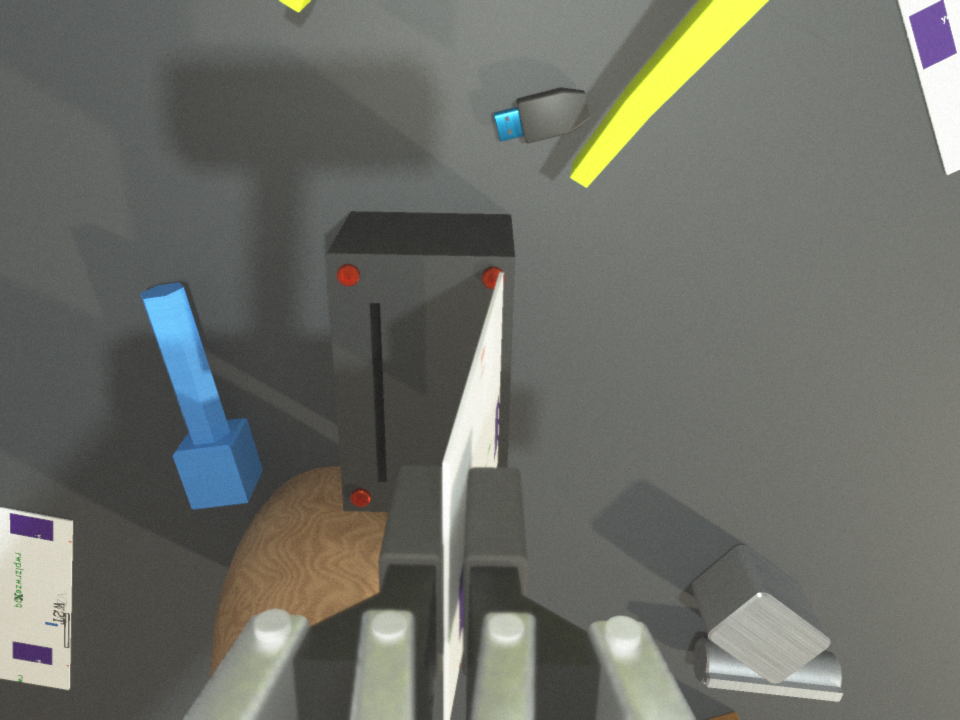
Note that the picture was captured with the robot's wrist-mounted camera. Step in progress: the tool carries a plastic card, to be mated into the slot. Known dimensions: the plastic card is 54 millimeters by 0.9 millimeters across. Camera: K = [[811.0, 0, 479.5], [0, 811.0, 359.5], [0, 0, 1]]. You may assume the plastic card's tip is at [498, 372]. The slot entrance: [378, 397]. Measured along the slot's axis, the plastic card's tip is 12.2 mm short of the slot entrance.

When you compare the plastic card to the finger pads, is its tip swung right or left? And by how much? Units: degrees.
right, 6°
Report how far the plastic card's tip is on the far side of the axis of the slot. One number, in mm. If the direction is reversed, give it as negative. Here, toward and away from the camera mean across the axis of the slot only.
-18.1
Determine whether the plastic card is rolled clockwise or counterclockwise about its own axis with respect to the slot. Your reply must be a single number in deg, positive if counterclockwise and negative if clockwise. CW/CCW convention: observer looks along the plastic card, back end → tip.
0
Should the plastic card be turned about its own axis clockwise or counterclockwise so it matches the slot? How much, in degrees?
0°
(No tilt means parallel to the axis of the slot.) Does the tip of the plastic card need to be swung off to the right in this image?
No.
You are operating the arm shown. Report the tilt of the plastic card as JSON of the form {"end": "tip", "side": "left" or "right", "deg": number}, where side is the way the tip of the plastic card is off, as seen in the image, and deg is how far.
{"end": "tip", "side": "right", "deg": 6}
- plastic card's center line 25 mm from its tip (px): [487, 420]
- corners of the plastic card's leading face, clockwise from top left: [499, 277], [503, 277], [497, 458], [494, 457]
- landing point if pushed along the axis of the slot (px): [498, 352]
